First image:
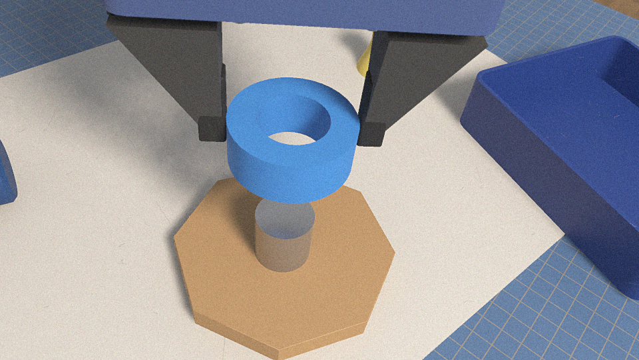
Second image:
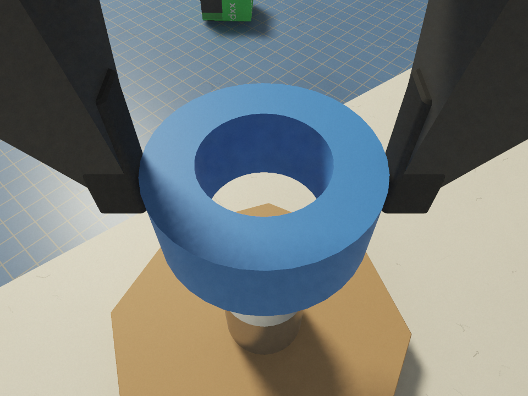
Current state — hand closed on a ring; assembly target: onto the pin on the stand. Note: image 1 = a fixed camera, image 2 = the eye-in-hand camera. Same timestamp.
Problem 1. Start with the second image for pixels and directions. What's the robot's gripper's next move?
It's lined up and straight, so push it straight on.
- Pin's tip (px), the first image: [285, 214]
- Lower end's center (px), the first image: [290, 156]
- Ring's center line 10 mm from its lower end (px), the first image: [292, 135]
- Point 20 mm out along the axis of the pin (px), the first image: [288, 180]
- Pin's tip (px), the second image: [264, 284]
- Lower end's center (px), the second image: [264, 216]
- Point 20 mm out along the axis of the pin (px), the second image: [264, 246]
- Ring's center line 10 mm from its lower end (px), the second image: [264, 186]
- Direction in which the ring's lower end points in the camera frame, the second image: [0.00, 0.61, 0.79]
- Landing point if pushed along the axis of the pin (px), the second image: [264, 285]
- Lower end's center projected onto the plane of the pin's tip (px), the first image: [285, 214]
